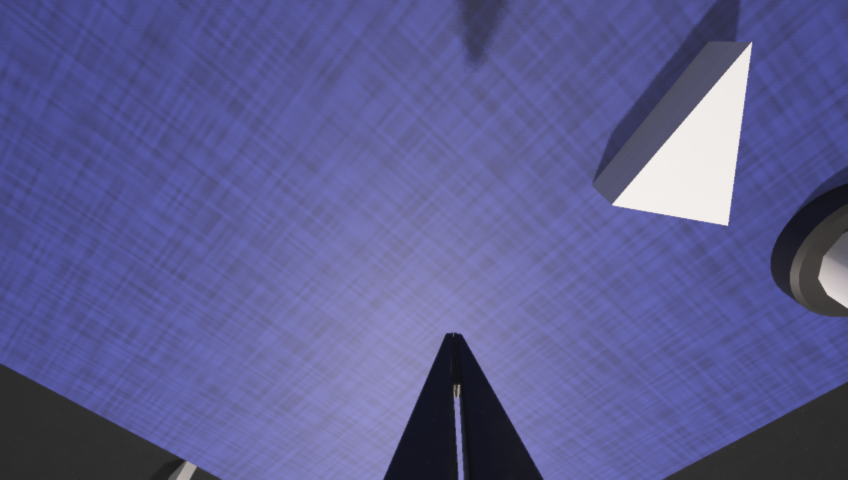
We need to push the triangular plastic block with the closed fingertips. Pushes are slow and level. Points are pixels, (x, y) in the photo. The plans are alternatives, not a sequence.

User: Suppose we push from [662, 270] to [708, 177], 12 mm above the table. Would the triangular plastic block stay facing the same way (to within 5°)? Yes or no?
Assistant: No

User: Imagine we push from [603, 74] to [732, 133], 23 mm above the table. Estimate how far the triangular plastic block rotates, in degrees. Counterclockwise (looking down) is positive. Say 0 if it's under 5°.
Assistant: -45

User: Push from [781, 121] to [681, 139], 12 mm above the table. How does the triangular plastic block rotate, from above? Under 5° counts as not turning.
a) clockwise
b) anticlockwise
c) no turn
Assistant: b

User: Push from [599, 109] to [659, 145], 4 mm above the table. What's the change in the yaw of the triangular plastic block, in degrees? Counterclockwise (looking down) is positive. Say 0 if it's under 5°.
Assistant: 0

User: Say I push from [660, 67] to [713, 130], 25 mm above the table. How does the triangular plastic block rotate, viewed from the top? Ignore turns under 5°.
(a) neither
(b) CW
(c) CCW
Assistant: b

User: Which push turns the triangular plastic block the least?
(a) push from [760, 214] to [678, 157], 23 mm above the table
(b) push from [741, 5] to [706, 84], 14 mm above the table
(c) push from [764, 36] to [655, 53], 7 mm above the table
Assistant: (b)
